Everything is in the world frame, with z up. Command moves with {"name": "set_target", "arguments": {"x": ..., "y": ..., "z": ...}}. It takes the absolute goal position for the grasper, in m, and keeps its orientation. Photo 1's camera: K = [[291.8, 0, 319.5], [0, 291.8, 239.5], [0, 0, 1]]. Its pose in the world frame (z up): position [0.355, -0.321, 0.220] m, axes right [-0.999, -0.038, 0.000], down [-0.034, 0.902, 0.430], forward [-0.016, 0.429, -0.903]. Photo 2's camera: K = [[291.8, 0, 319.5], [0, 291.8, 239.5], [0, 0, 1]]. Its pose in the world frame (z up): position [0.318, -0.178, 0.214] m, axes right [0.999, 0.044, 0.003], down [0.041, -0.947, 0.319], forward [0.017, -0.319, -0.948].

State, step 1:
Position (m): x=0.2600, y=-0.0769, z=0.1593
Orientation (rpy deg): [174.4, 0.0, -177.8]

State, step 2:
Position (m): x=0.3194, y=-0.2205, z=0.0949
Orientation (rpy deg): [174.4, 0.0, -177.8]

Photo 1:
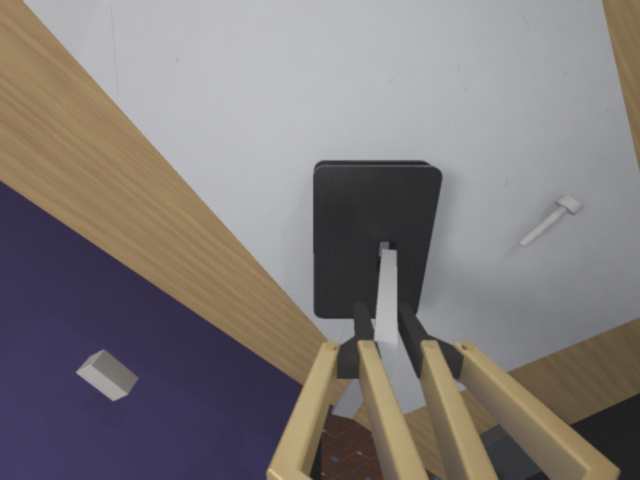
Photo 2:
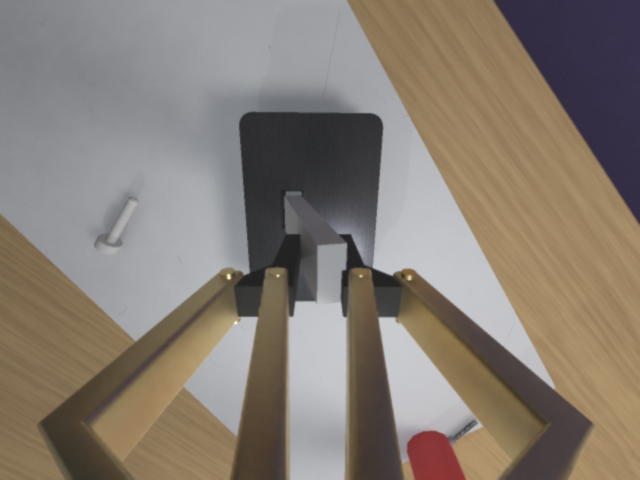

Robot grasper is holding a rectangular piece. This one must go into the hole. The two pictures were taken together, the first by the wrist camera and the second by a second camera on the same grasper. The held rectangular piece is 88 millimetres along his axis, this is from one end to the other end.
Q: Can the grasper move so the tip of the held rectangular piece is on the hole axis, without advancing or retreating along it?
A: {"name": "set_target", "arguments": {"x": 0.3182, "y": -0.2208, "z": 0.0949}}

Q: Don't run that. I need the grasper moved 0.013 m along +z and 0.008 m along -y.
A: {"name": "set_target", "arguments": {"x": 0.3194, "y": -0.2285, "z": 0.1079}}
